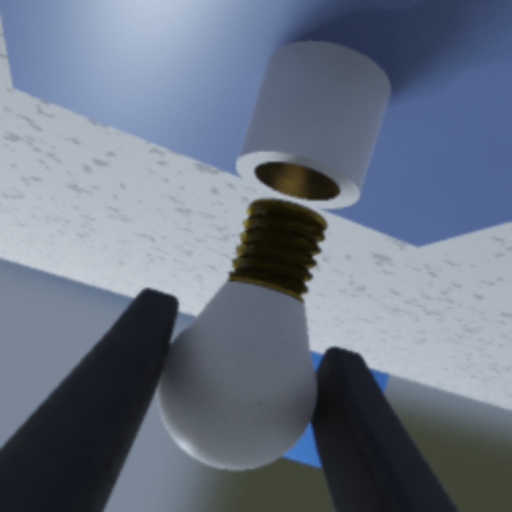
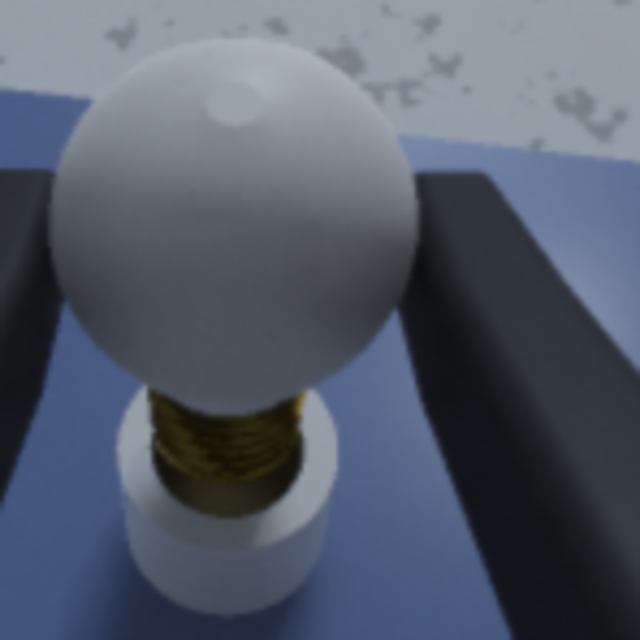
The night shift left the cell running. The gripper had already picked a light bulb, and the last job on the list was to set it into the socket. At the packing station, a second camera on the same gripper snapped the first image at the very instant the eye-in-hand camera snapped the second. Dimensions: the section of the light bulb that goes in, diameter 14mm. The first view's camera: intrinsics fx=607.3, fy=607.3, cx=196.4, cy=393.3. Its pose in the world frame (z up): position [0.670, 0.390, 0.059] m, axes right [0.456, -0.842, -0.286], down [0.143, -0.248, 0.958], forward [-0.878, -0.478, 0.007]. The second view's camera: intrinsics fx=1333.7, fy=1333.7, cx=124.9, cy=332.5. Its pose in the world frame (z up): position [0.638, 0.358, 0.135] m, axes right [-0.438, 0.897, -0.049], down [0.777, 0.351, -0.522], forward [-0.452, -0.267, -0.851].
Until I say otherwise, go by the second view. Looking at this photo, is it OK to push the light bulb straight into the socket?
Yes. It's lined up and straight, so slide it straight in.
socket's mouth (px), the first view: (296, 182)
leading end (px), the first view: (288, 214)
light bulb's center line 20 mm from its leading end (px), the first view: (253, 330)
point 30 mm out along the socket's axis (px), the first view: (244, 357)
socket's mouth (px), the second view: (227, 447)
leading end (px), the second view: (225, 419)
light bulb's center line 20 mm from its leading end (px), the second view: (229, 300)
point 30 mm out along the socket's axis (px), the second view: (233, 268)
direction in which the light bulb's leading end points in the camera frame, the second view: [0.05, 0.52, 0.85]
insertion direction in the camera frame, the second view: [0.05, 0.52, 0.85]
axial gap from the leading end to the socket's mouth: 5.3 mm
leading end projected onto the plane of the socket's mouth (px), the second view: (224, 446)
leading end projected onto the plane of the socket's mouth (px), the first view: (298, 183)

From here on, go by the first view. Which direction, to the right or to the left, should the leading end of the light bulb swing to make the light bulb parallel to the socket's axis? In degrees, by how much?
0 degrees
